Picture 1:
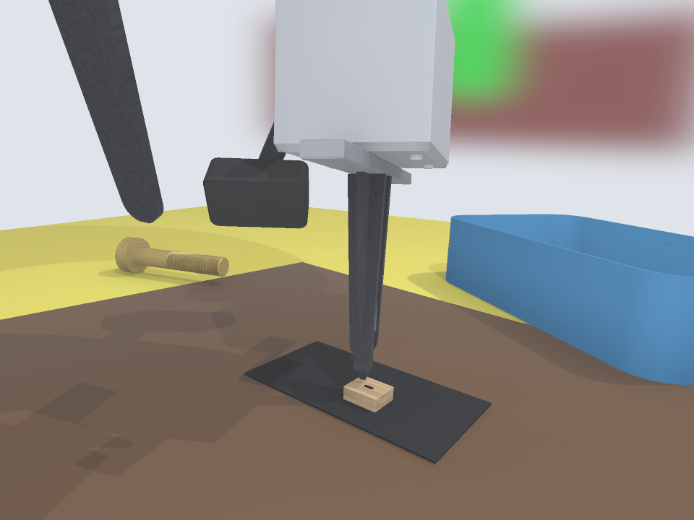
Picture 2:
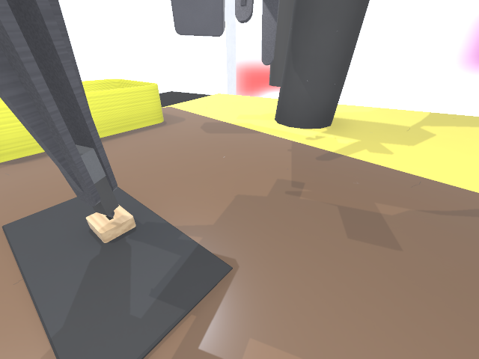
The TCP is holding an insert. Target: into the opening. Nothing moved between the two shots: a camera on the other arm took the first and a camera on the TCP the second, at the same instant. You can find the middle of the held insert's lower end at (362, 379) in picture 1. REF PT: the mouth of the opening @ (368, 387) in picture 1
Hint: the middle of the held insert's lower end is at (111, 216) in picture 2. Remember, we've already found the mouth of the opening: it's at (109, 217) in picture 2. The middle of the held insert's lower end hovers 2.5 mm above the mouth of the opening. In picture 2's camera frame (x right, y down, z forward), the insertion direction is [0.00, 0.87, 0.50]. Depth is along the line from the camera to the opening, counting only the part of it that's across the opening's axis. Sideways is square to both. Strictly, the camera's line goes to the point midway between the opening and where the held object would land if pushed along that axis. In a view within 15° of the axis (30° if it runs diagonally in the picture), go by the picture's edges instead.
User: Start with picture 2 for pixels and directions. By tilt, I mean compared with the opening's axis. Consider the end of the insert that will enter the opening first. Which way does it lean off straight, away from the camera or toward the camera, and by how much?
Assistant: Away from the camera, 6.1°

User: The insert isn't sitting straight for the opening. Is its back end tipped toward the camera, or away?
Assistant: Toward

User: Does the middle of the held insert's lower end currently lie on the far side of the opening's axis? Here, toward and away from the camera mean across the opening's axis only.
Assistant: no

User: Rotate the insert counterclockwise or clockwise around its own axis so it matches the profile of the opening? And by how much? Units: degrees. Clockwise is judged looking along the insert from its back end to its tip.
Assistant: Can't tell exactly from this view: probably between 39.0° clockwise and 8.0° clockwise. A closer look or another angle would help.

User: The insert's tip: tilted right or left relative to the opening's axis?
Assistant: right

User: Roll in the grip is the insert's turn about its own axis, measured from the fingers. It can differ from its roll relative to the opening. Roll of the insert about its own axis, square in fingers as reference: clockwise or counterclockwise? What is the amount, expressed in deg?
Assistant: Unclear from this view: probably between 23.0° clockwise and 8.0° counterclockwise. I'd look again from closer, or from another side.
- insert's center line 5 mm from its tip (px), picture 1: (363, 368)
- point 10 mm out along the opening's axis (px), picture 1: (369, 366)
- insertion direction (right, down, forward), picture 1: [-0.04, 0.97, 0.23]
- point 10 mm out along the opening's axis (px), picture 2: (103, 200)
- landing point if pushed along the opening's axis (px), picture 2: (112, 220)
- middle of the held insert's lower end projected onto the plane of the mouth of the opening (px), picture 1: (362, 384)

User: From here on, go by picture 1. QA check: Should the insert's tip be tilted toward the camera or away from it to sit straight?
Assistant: The tip should be tilted 7.4° away from the camera.
